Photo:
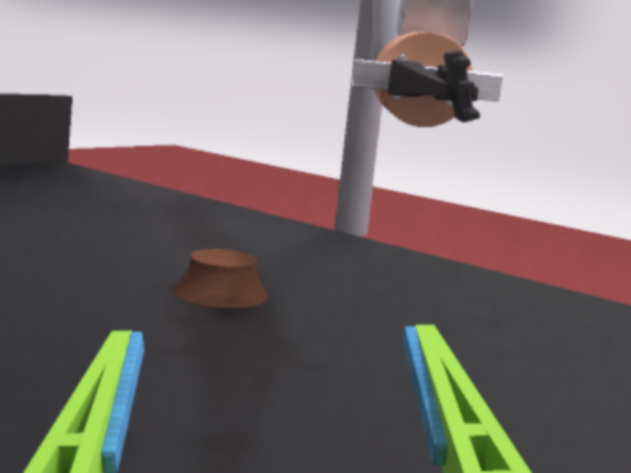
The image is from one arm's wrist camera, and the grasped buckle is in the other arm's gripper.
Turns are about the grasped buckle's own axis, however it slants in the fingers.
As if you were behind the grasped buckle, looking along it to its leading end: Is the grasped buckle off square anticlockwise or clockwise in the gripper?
clockwise
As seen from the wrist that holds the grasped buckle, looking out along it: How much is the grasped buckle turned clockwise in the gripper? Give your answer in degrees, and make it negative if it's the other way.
+18
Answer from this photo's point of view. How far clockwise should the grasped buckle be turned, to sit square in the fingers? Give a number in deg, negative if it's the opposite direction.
+18
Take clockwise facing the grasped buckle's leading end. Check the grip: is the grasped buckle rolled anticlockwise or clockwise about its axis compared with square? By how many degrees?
18° anticlockwise
